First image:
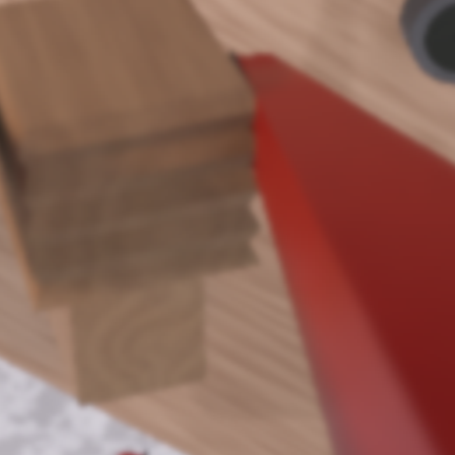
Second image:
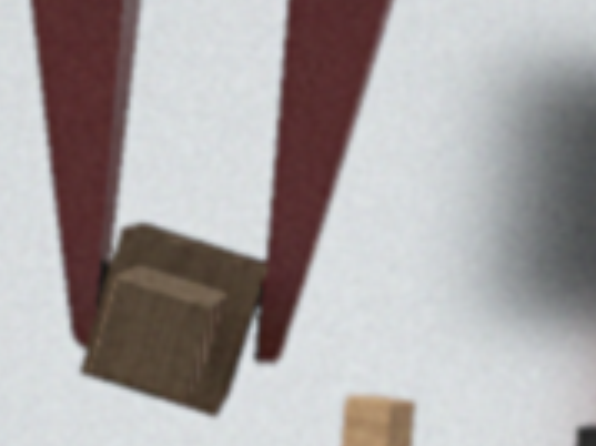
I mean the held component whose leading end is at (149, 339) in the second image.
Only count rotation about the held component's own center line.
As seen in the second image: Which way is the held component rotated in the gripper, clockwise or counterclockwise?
clockwise
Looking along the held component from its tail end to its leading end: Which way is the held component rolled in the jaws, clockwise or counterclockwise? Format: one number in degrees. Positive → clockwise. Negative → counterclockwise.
-13
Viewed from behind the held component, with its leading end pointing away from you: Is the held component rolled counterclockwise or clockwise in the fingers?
counterclockwise
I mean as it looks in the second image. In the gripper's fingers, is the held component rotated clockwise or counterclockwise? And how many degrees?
clockwise, 13°
